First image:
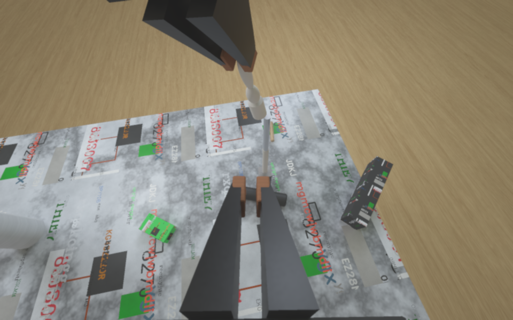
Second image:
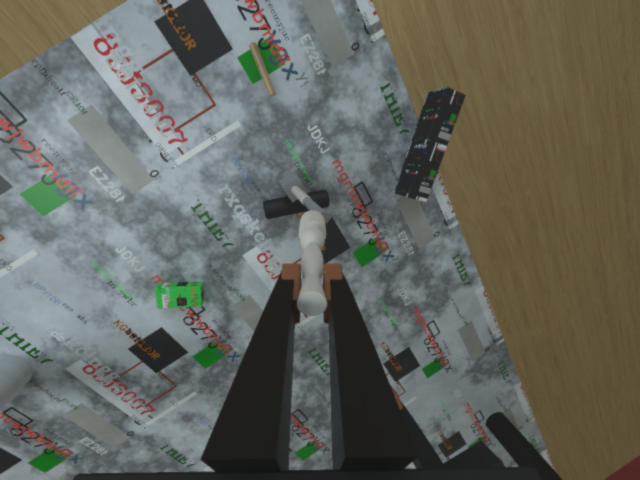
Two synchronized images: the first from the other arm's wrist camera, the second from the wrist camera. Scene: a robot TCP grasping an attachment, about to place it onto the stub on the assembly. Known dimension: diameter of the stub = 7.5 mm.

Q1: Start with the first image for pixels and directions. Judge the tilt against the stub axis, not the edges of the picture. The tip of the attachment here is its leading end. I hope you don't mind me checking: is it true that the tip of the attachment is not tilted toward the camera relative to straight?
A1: Yes
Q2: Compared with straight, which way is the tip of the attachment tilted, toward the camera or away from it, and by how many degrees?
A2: Away from the camera, 2°
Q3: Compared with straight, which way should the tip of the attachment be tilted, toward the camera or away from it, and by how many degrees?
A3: Toward the camera, 2°
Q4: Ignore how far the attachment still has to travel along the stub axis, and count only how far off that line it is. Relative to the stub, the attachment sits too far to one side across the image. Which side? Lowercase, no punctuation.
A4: left
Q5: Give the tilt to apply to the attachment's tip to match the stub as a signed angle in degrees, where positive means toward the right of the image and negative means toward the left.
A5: -12°
